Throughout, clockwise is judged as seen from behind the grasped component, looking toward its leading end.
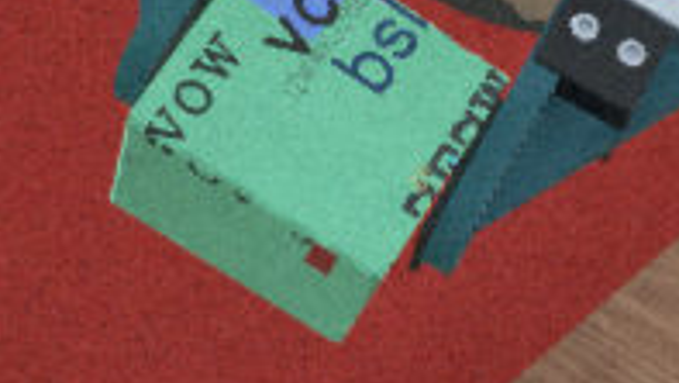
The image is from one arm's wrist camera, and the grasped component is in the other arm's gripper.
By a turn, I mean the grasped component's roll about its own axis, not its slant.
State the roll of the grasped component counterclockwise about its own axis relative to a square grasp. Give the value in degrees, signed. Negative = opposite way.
6

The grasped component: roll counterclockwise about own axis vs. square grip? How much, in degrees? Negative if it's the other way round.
6
